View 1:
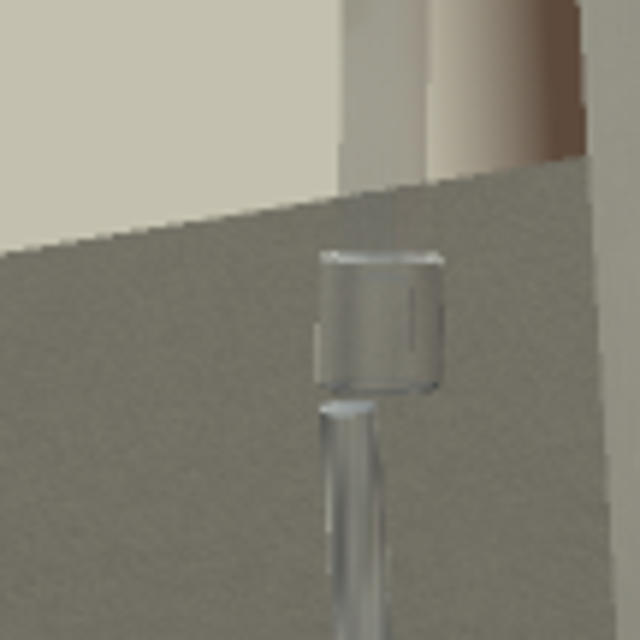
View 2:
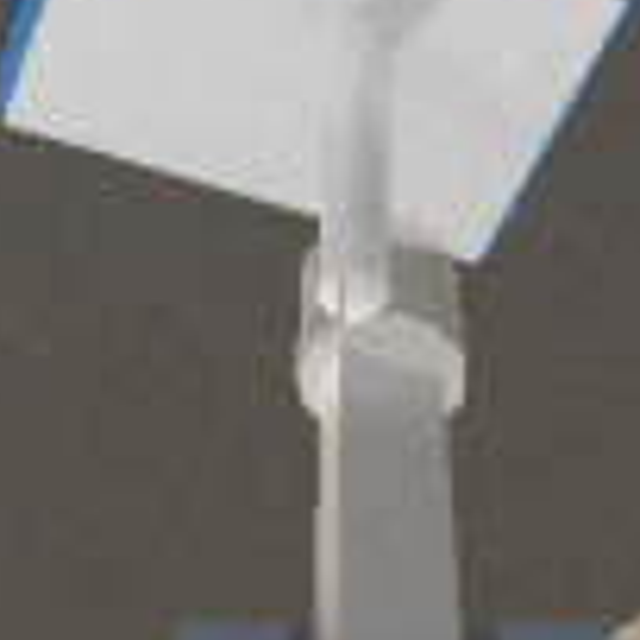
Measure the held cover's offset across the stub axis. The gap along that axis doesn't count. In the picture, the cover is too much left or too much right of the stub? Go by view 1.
Too much right
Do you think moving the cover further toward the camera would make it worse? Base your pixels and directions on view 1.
No
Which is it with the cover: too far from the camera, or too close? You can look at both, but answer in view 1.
Too far from the camera, 2.2 mm.
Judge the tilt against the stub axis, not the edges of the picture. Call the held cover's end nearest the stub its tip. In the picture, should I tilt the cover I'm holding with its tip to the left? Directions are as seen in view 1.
No
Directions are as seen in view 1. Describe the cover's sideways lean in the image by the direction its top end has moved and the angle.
Right, 5°
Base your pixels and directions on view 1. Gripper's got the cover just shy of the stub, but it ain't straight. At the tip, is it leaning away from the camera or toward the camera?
Toward
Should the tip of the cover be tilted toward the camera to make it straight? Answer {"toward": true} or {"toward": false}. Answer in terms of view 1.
{"toward": false}
